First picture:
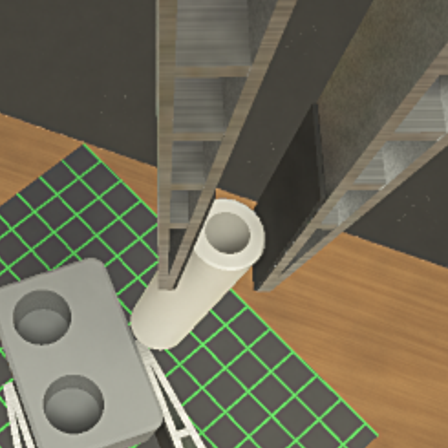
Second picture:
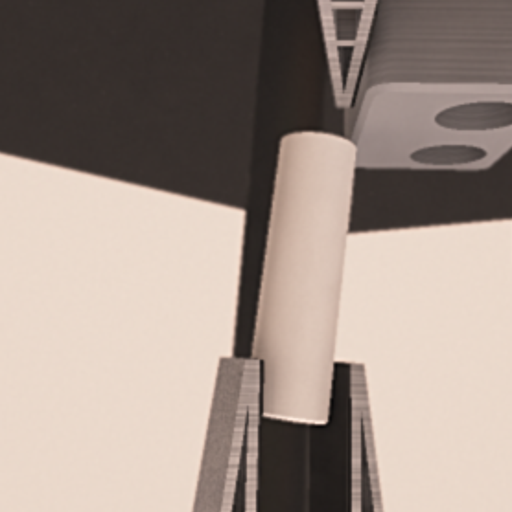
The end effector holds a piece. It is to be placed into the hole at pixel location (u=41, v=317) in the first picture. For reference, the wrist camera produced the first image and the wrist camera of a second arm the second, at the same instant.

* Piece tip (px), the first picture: (158, 322)
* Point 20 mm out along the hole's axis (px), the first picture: (39, 290)
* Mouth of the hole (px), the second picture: (447, 155)
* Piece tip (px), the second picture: (318, 145)
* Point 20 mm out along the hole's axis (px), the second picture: (451, 245)
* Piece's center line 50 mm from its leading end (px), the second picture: (287, 399)
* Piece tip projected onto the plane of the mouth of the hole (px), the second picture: (318, 135)
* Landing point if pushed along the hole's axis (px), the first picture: (157, 325)
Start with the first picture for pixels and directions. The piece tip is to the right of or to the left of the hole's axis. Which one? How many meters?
Right, 0.031 m
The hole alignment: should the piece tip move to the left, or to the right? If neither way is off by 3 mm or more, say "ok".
Left
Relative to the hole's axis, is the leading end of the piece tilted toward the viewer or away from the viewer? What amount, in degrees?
Toward, 1°
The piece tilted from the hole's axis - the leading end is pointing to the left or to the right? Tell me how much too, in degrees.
Left, 6°
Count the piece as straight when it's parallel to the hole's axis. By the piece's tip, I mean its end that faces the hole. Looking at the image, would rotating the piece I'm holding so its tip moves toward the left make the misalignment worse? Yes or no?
Yes
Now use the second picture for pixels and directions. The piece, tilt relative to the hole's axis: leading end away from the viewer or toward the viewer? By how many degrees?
Away, 3°
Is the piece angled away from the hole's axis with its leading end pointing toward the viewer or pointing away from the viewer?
Away
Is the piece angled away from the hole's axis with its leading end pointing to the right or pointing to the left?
Right
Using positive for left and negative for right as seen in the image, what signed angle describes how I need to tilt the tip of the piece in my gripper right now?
6°
